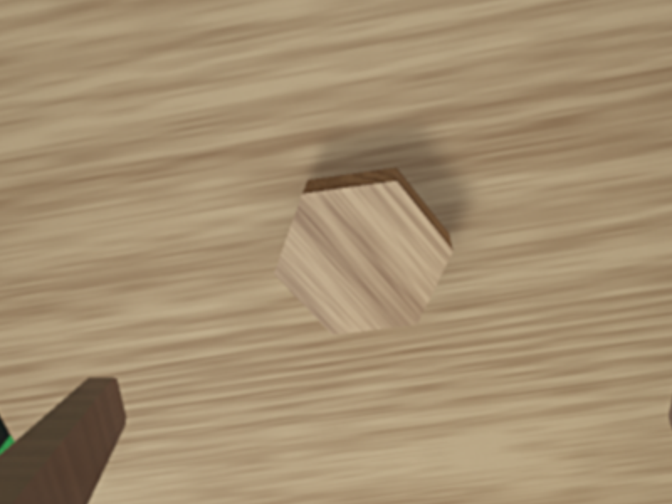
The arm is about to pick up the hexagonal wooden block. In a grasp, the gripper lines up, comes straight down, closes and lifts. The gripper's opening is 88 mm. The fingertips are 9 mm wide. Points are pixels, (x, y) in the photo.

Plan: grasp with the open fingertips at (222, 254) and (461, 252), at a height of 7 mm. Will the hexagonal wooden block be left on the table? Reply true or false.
false
